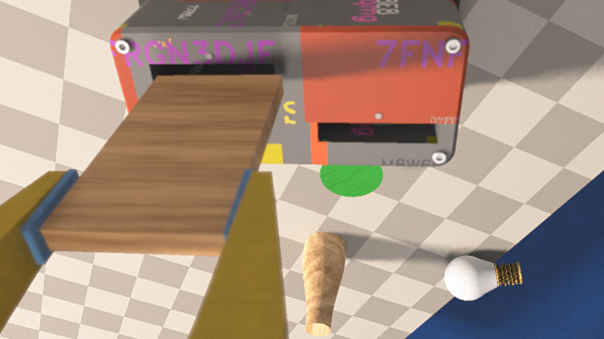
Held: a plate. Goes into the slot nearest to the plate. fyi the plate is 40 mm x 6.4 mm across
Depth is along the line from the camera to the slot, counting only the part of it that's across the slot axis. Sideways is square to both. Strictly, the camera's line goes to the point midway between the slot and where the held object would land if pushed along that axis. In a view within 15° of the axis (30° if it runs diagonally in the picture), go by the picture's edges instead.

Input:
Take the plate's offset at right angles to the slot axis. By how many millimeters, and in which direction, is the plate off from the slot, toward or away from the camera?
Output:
3 mm toward the camera
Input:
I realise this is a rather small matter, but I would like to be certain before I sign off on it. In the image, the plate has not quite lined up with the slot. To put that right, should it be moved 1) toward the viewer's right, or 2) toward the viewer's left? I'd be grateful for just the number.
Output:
2
